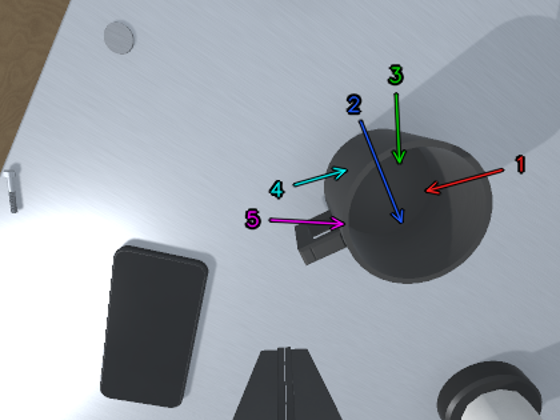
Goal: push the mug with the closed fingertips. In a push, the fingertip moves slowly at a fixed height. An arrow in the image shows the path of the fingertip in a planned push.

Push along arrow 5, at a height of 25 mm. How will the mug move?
It slides, and turns counterclockwise by about 25° (seen from above).
